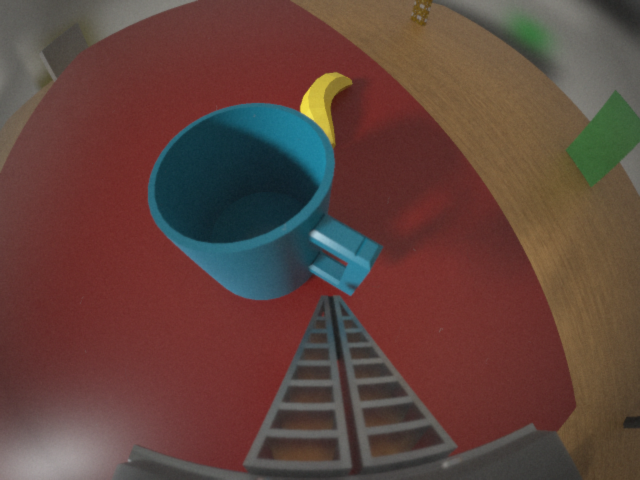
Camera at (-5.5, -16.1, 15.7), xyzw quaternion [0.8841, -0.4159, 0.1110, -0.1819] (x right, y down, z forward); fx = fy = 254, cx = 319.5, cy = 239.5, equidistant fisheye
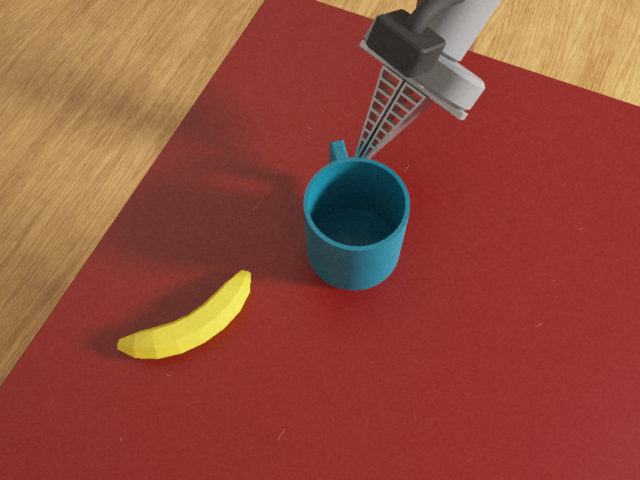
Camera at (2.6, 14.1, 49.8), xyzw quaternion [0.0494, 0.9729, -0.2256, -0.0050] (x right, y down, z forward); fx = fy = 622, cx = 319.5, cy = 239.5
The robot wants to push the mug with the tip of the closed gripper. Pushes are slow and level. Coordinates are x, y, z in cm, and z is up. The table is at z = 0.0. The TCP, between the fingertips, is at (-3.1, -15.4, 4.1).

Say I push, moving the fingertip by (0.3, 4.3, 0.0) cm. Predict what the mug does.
It slides, and turns clockwise by about 10° (seen from above).

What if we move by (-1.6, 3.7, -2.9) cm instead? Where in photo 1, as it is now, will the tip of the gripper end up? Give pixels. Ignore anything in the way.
(259, 289)

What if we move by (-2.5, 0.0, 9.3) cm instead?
(244, 317)

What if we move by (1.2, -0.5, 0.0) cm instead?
(353, 287)

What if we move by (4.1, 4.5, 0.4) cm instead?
(312, 187)

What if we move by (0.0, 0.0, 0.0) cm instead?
(329, 299)
